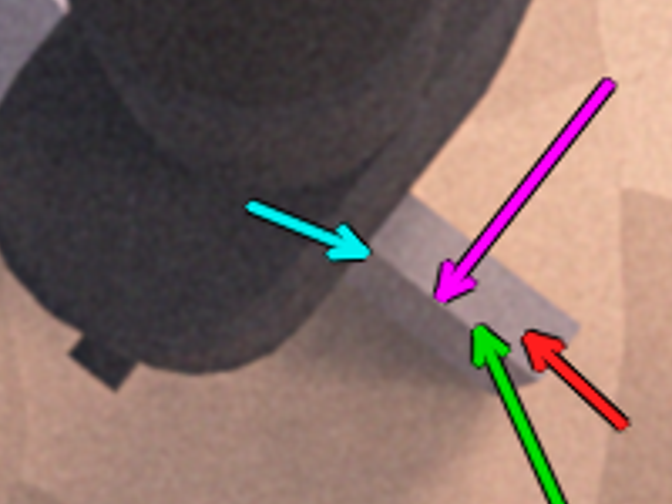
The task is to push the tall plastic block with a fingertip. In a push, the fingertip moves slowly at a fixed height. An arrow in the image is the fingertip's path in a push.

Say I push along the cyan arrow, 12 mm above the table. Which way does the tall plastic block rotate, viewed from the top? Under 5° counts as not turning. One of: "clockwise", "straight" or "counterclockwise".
straight
